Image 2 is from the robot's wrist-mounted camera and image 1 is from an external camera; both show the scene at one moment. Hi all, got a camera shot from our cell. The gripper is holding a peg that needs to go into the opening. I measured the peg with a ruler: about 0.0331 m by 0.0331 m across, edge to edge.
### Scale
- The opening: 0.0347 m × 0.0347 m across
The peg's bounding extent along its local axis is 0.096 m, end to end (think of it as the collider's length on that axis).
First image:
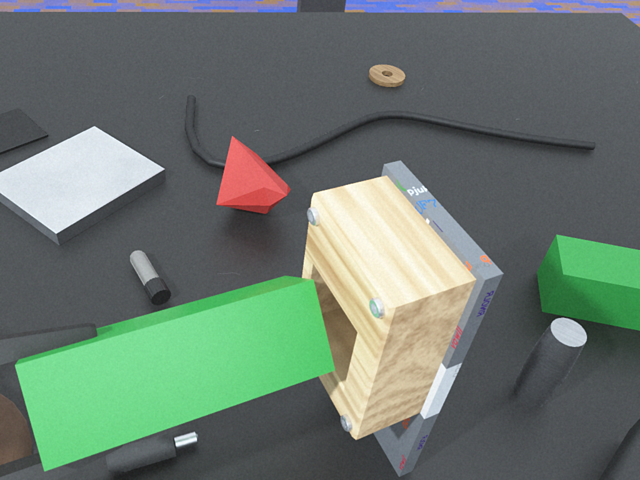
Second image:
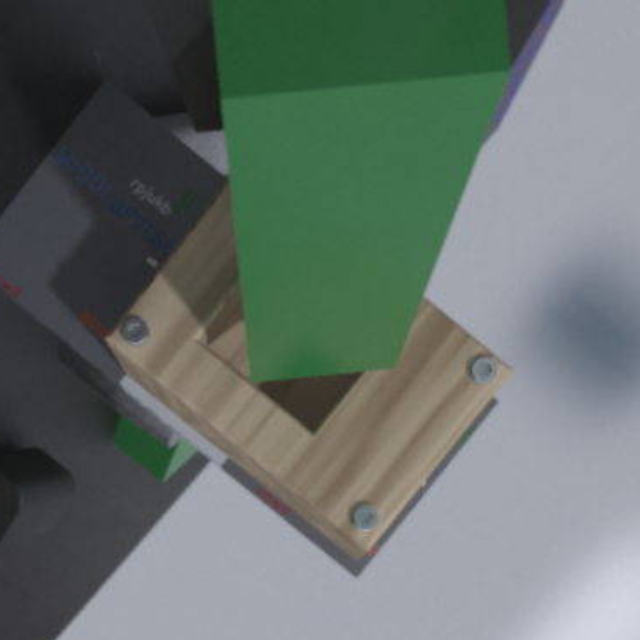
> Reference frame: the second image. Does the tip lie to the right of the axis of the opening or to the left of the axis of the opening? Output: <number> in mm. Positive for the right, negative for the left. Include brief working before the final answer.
Tip at (316, 303), opening at (301, 327)
Gap along the axis ≈ 5.4 mm
Pushed straight in, it lands at (315, 311)
Its miss has a component of 12.2 px to the right
Scale that way ≈ 4.27 px/mm
Offset = 12.2 / 4.27 = 2.9 mm
Answer: +2.9
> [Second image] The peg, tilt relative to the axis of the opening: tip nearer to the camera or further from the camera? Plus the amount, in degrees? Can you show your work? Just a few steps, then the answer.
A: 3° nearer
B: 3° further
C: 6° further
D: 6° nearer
If it were straight, the peg would be seen about 20° from end-on
It's seen about 23° from end-on
Its tail end leans 23 - 20 = 3° further from the camera, so its tip points nearer to the camera
Answer: A
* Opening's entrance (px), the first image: (327, 325)
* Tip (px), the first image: (308, 320)
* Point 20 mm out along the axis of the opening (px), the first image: (278, 342)
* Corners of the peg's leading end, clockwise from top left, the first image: (285, 275), (313, 279), (335, 370), (304, 355)
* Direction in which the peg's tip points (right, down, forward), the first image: [0.91, -0.24, 0.34]
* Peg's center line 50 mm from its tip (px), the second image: (328, 175)
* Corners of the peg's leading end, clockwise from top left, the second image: (236, 237), (381, 223), (395, 368), (250, 382)
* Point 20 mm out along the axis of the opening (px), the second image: (303, 293)
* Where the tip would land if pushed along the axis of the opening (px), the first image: (321, 315)
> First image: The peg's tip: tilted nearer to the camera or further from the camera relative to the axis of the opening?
Nearer
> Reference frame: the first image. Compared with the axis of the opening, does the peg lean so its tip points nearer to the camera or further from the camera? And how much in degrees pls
Nearer, 3°
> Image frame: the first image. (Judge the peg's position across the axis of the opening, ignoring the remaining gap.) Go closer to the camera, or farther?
Closer.
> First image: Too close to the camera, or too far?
Too far.
